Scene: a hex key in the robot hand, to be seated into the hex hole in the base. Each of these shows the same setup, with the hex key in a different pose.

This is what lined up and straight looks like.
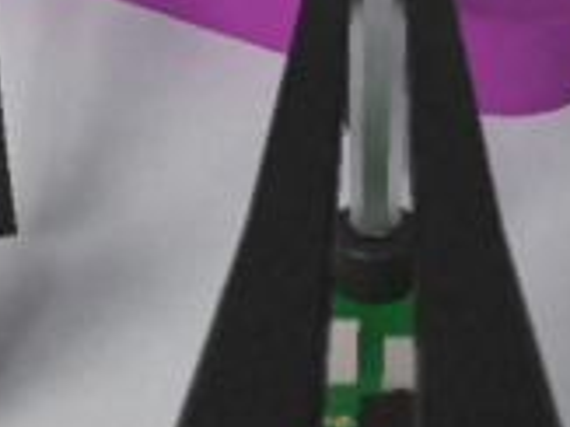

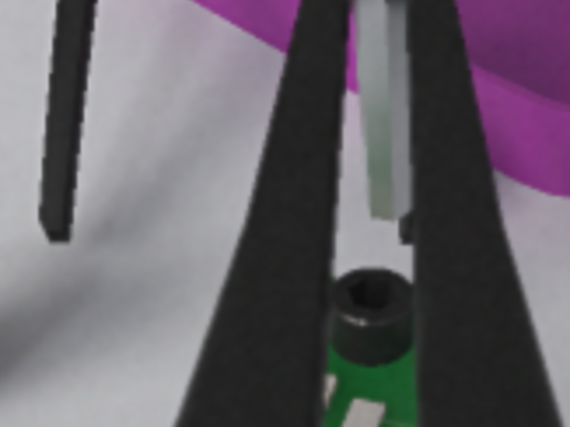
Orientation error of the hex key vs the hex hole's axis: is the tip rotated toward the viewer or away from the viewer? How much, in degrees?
away, 7°
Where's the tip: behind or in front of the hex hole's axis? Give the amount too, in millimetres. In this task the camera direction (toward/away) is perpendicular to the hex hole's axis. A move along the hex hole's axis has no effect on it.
behind, 3.7 mm
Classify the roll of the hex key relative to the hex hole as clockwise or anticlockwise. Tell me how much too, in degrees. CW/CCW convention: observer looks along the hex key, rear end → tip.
clockwise, 1°
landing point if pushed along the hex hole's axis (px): [386, 276]

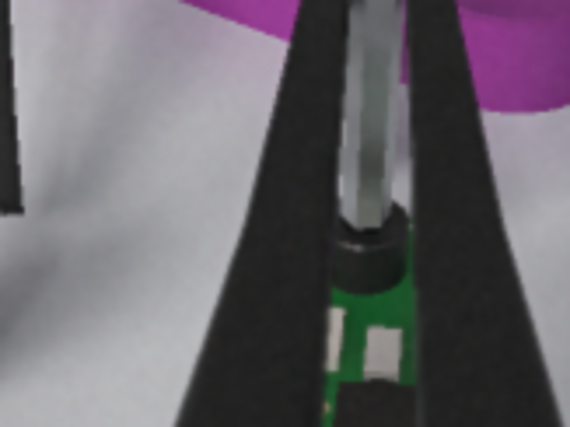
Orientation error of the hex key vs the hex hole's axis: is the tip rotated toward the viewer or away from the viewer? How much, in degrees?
away, 3°
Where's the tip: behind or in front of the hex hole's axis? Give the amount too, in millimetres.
in front, 1.2 mm
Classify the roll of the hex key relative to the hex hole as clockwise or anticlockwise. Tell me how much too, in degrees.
anticlockwise, 10°
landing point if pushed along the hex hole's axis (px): [365, 224]

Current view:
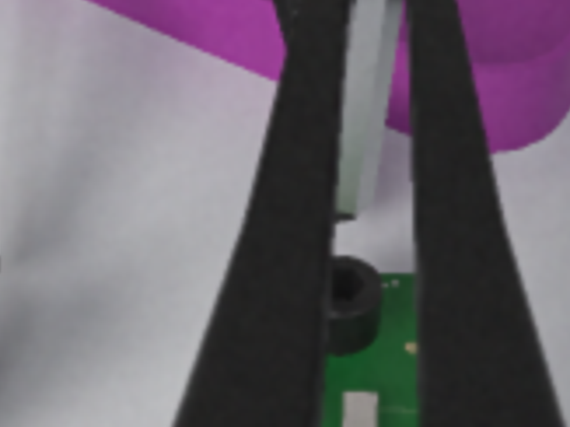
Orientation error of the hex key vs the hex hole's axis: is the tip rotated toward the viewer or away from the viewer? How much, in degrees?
away, 5°
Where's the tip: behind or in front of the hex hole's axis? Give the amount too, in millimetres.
behind, 6.0 mm
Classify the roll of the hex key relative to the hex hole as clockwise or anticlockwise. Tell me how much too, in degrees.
clockwise, 13°
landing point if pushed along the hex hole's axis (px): [345, 253]

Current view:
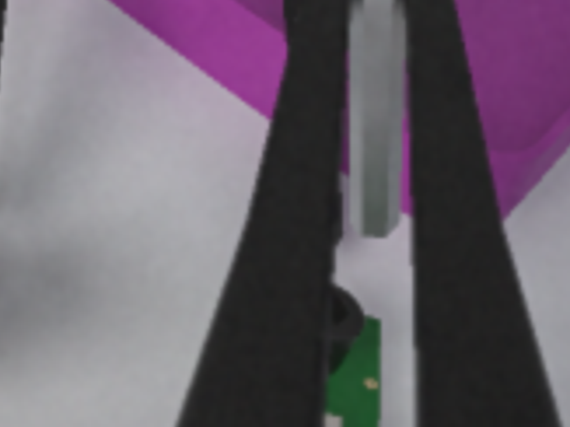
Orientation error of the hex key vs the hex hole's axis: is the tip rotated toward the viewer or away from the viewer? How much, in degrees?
away, 8°
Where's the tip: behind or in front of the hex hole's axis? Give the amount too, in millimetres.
in front, 1.5 mm
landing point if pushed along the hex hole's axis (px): [325, 314]

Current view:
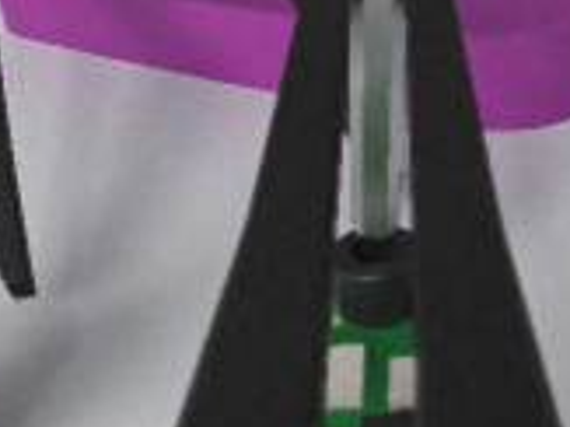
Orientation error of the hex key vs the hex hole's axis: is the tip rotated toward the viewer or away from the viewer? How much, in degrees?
away, 4°
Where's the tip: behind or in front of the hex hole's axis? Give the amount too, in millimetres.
behind, 2.5 mm
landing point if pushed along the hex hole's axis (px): [376, 237]

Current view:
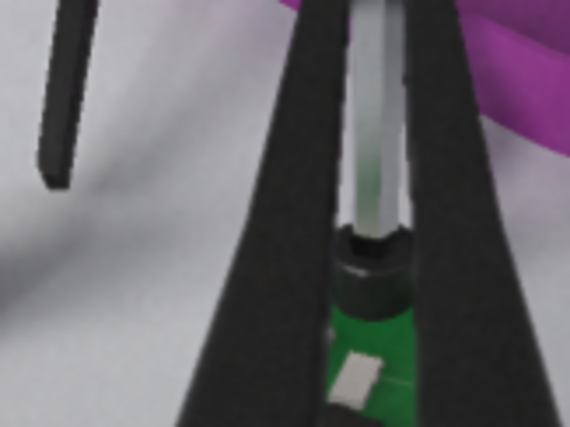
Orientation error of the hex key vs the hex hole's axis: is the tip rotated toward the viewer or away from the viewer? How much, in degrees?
0°
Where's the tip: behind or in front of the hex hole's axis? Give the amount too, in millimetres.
0.0 mm
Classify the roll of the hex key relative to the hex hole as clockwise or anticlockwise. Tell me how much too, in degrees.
0°
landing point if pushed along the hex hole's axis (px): [373, 243]
